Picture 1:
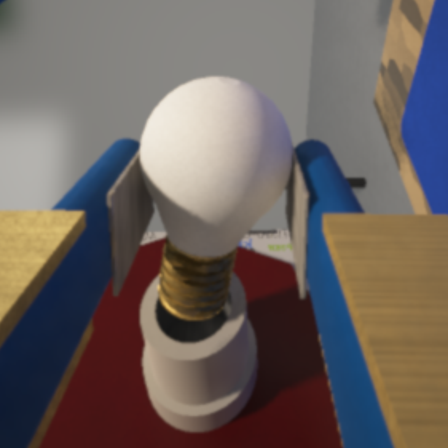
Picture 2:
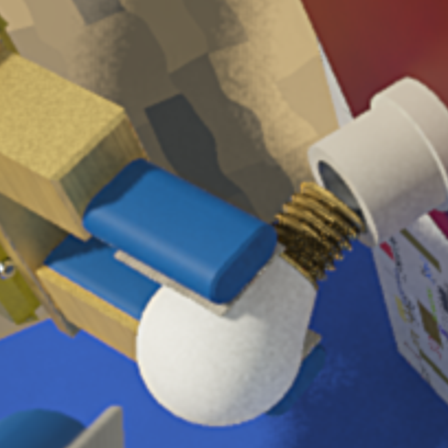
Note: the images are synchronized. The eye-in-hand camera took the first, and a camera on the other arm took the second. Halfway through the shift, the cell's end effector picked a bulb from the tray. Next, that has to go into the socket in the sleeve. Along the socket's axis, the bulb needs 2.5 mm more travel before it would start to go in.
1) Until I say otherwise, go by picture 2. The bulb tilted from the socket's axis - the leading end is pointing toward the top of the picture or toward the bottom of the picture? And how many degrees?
18° up

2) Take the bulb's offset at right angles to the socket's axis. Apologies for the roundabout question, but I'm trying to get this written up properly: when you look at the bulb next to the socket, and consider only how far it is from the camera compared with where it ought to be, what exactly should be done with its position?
Move it farther from the camera

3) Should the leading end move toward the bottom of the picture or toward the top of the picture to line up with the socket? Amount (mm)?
1 mm up

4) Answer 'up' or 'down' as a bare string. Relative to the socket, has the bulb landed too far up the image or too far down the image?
down
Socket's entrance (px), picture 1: [193, 304]
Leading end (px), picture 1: [192, 293]
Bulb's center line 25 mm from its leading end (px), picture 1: [208, 200]
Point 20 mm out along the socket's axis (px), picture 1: [184, 244]
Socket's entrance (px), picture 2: [342, 197]
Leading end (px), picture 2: [335, 205]
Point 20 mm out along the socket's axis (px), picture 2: [262, 247]
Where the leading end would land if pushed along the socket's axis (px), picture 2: [344, 199]
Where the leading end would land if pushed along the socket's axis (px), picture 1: [193, 300]

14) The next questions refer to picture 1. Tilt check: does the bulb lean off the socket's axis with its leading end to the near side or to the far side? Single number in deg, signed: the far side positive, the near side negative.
-10

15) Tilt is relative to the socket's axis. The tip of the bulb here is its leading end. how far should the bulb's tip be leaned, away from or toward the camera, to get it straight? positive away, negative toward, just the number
+10°
